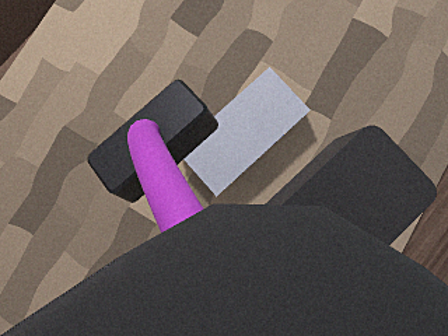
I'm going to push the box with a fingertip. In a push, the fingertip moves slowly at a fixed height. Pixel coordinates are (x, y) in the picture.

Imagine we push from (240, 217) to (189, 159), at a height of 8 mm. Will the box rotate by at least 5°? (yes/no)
yes
